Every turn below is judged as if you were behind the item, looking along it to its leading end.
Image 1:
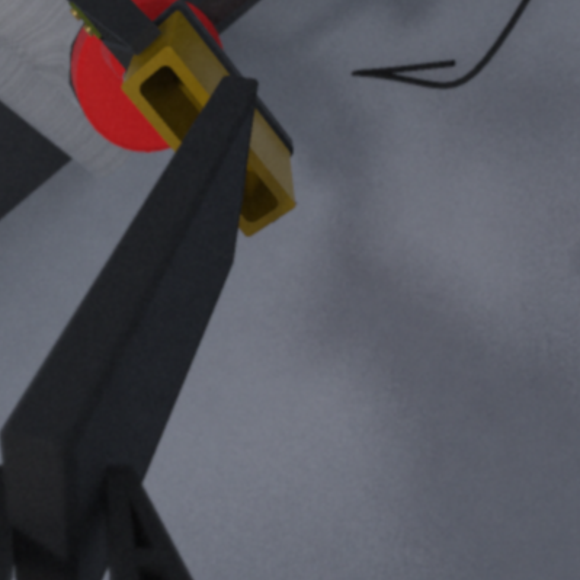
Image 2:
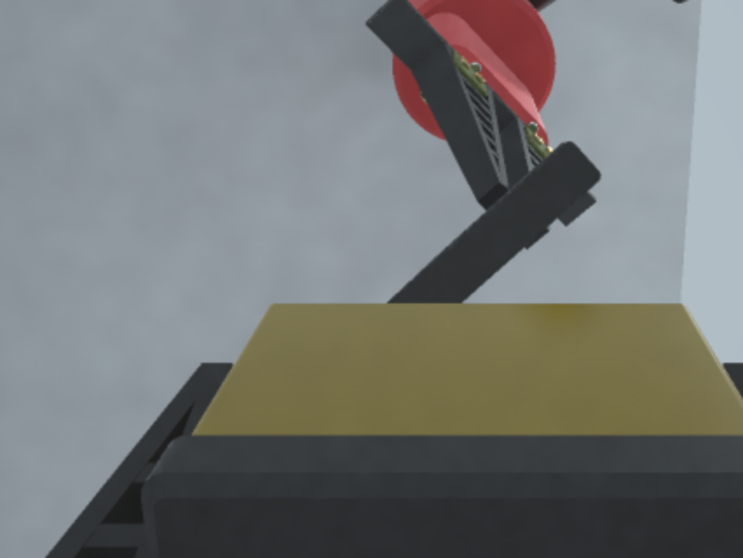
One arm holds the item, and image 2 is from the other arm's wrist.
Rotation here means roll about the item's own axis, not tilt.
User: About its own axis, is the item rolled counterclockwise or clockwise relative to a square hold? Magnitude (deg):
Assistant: Counterclockwise, 2°
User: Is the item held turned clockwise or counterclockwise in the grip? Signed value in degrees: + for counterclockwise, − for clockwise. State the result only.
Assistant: 2
